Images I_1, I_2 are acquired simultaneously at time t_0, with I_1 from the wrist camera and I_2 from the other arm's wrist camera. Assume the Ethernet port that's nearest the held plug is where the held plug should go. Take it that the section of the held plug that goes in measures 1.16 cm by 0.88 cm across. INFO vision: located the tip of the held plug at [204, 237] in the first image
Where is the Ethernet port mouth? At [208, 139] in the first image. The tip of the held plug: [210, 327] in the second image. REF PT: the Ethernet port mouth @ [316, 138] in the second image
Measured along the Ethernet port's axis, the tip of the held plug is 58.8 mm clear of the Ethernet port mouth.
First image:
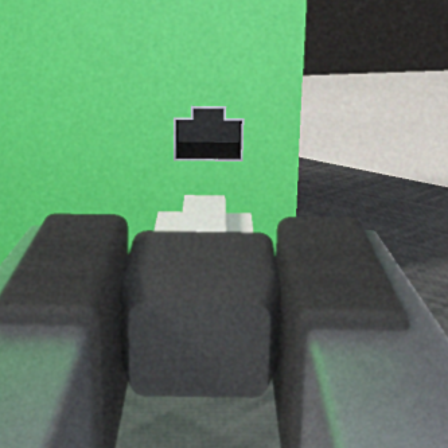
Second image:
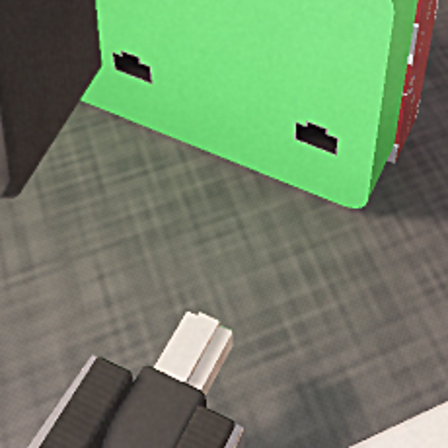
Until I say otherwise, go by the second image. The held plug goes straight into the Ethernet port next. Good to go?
Yes. It's lined up and straight, so guide it straight in.
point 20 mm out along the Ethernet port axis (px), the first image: [207, 164]
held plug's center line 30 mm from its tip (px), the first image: [199, 332]
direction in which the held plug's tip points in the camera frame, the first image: [0.02, -0.35, 0.94]
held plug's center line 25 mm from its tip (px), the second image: [151, 432]
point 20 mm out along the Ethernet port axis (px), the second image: [284, 195]
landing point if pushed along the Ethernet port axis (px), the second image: [316, 139]
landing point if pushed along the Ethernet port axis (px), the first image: [208, 140]
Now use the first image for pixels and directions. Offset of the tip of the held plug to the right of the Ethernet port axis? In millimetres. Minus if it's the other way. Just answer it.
0.0
